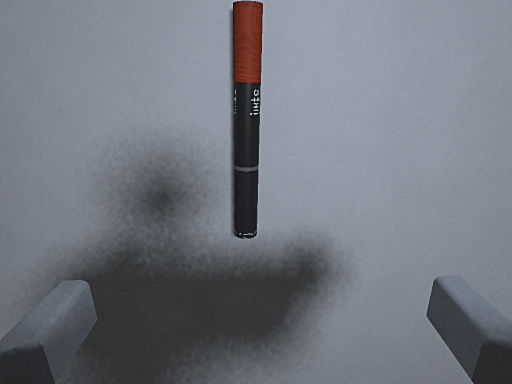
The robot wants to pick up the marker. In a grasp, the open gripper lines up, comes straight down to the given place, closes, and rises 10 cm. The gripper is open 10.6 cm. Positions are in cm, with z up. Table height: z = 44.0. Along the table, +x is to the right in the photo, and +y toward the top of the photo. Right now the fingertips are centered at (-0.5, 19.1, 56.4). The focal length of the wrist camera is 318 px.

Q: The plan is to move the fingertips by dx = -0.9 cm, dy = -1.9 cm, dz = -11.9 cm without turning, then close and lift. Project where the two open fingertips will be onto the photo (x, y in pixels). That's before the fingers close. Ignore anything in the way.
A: (168, 207) and (322, 205)

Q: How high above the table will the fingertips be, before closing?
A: 0.5 cm

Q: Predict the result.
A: It's held firmly, and lifts cleanly.
